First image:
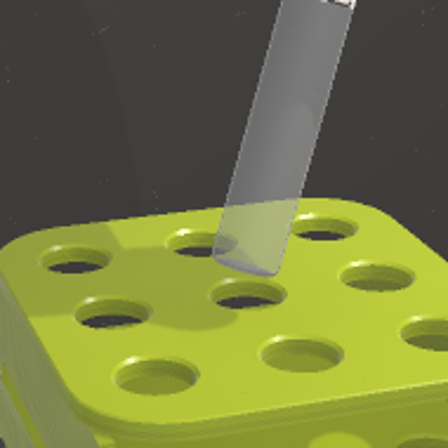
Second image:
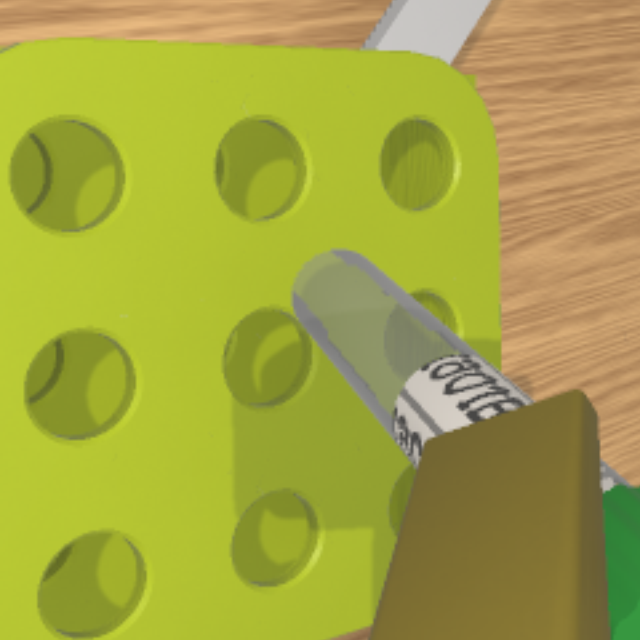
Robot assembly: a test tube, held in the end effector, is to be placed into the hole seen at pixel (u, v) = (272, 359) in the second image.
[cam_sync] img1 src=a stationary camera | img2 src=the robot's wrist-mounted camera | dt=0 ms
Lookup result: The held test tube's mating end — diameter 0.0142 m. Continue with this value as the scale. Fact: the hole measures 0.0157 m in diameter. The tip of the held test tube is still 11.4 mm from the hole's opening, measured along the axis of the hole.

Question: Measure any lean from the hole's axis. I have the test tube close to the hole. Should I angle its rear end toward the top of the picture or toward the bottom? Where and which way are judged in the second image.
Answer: Top
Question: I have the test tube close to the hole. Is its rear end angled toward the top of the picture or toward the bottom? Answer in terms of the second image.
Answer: Bottom
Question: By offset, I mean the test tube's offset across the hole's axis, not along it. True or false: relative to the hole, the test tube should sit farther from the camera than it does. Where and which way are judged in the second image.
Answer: False
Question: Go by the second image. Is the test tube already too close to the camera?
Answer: No
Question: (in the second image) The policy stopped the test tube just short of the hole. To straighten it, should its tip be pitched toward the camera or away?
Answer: Its tip should be pitched toward the camera.
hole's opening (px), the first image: [246, 293]
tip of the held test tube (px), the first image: [243, 267]
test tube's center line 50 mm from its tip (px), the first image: [310, 29]
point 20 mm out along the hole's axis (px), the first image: [248, 206]
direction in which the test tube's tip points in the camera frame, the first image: [-0.26, 0.96, 0.13]
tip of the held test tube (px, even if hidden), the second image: [336, 292]
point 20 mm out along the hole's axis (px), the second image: [340, 377]
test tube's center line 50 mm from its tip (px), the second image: [436, 397]
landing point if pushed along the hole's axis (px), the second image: [297, 285]
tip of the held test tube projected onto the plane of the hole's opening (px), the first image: [243, 317]
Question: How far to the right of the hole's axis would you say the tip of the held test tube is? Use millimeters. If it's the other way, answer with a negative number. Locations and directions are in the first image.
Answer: -0.7
